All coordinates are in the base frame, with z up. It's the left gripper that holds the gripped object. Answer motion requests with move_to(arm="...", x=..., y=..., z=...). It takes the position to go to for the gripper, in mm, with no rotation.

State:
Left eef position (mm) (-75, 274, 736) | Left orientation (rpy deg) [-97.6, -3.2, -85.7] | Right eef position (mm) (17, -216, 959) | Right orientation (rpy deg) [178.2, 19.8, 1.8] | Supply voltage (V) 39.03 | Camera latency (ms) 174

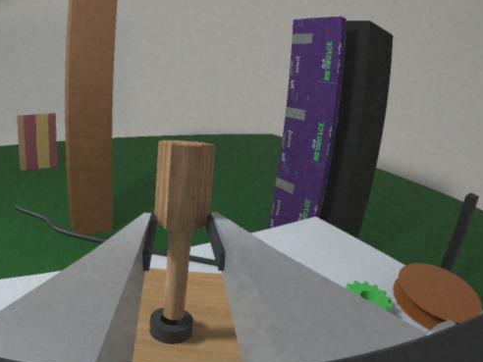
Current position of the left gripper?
(-75, 274, 736)
